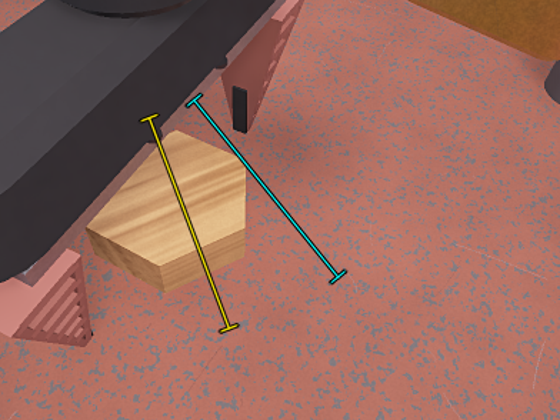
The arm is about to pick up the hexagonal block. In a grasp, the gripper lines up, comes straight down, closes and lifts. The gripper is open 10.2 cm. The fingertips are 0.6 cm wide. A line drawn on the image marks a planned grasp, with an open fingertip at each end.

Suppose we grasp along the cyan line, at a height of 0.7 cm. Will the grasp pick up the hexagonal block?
No
